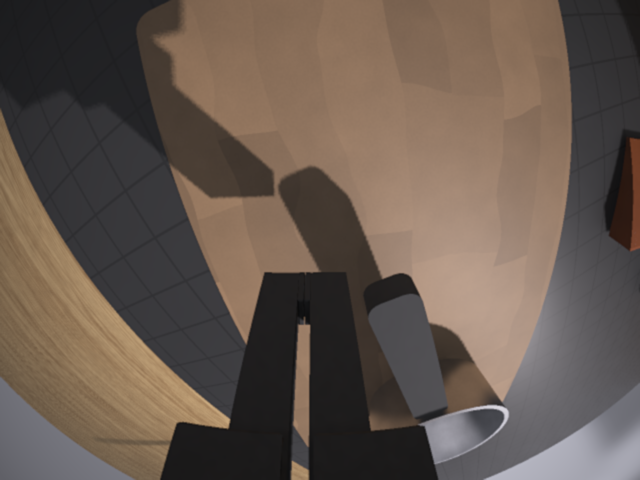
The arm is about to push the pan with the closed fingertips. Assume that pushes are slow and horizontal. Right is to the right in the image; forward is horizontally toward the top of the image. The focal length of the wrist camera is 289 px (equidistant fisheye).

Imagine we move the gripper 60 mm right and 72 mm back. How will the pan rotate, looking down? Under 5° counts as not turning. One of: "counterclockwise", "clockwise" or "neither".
clockwise
